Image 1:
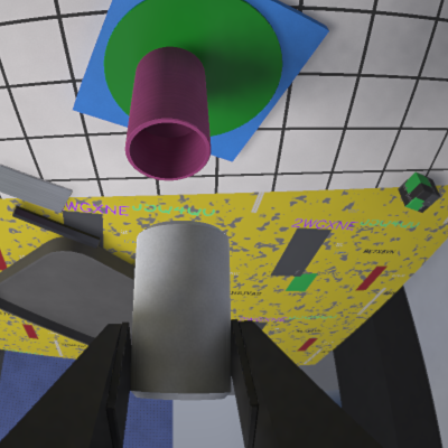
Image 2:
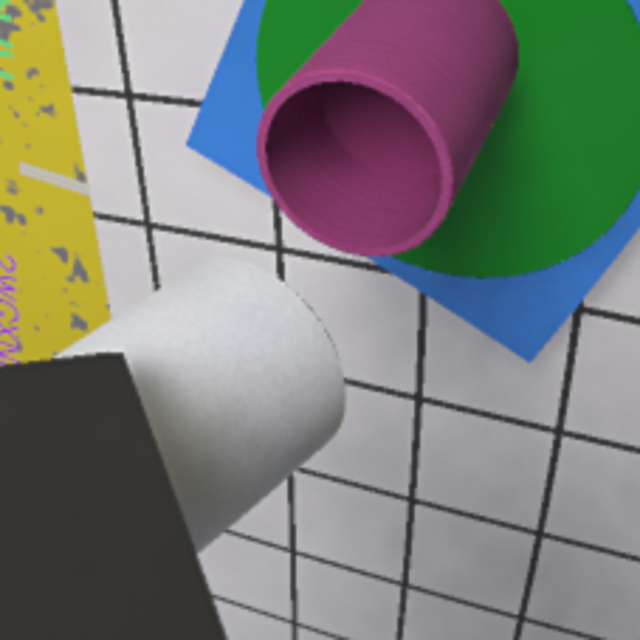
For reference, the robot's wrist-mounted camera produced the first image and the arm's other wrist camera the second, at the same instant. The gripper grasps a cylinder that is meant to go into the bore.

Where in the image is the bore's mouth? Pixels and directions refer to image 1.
(167, 152)

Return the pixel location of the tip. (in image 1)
(183, 235)

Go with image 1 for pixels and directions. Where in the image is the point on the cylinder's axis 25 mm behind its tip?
(181, 307)

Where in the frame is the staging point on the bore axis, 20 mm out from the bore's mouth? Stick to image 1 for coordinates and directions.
(167, 188)

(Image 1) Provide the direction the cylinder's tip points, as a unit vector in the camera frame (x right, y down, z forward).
[0.02, -0.89, 0.46]

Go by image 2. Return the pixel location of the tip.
(265, 351)

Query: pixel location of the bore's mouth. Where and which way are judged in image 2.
(351, 167)

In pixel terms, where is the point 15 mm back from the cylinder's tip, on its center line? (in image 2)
(194, 404)

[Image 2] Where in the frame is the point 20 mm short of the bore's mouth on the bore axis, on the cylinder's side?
(308, 226)

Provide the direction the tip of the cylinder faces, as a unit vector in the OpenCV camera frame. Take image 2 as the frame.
[0.74, -0.45, 0.50]

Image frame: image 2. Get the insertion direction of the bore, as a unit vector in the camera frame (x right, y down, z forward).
[0.53, -0.55, 0.64]

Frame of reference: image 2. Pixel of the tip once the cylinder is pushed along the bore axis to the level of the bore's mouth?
(366, 201)

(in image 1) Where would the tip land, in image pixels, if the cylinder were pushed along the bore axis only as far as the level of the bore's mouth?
(182, 147)

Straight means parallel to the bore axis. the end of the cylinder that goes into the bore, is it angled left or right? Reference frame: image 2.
right

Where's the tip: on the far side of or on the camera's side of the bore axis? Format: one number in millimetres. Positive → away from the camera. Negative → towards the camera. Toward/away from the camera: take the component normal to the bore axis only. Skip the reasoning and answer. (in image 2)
3.9

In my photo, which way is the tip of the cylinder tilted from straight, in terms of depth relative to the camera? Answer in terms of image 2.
Toward the camera

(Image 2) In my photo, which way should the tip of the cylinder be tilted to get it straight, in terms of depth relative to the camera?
Away from the camera

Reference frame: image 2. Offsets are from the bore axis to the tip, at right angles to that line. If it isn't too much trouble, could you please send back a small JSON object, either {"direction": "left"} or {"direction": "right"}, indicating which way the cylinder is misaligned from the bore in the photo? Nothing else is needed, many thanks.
{"direction": "right"}

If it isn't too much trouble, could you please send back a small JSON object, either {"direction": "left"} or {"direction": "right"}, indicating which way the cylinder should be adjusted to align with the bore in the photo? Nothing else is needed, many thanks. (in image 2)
{"direction": "left"}

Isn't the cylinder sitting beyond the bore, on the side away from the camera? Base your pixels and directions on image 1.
No
